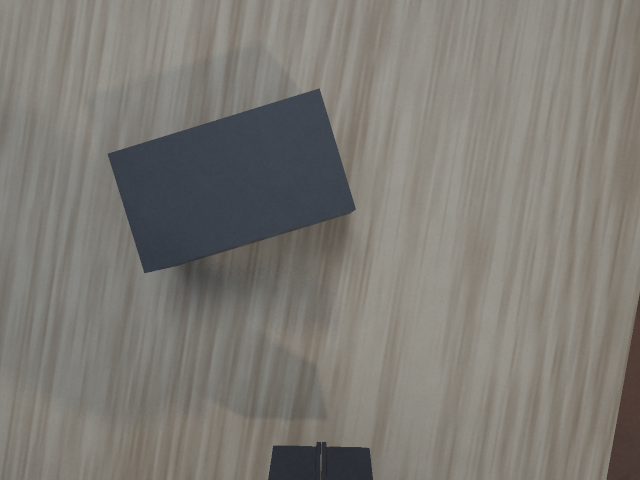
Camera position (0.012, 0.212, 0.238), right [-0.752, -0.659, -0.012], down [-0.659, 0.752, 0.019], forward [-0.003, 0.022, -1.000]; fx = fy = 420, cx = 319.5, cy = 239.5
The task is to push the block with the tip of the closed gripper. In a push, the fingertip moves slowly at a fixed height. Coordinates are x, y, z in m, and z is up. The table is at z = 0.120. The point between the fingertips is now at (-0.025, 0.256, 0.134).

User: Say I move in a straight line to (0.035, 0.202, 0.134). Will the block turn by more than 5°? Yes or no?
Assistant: Yes

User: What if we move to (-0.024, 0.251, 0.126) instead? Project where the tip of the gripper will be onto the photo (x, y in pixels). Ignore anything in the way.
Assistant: (330, 430)
